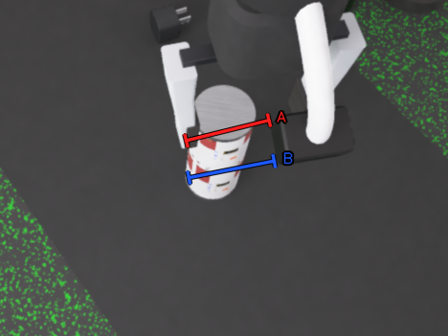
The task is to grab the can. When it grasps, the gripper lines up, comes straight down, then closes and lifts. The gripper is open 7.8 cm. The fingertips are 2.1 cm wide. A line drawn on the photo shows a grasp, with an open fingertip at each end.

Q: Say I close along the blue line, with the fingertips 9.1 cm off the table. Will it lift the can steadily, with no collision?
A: No.
